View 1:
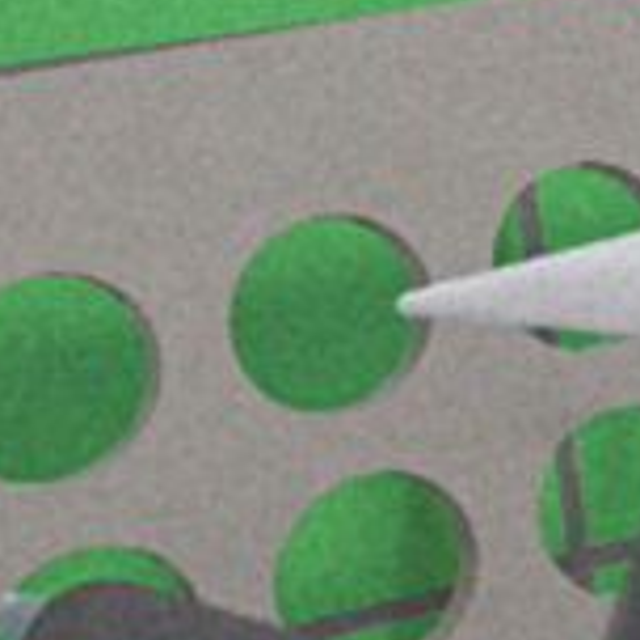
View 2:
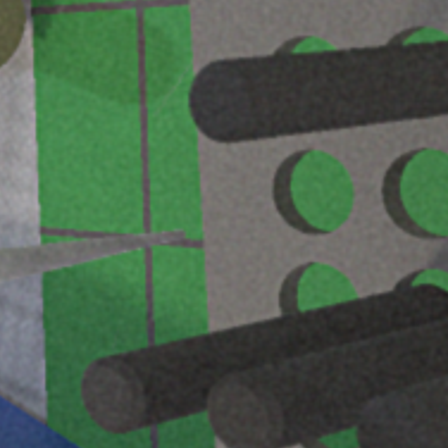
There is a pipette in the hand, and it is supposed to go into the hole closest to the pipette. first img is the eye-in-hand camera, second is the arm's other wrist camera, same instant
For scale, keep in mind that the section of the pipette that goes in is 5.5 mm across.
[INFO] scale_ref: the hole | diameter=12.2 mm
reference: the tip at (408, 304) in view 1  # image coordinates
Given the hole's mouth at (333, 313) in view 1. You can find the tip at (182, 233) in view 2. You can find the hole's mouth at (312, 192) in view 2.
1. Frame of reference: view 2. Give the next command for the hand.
Shift the pipette 2.6 mm up in the image. Then guide it straight in.
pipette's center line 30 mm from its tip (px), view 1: (591, 288)
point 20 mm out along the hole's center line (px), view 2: (223, 206)
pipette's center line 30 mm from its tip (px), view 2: (25, 261)
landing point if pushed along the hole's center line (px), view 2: (310, 211)
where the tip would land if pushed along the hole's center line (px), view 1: (285, 315)
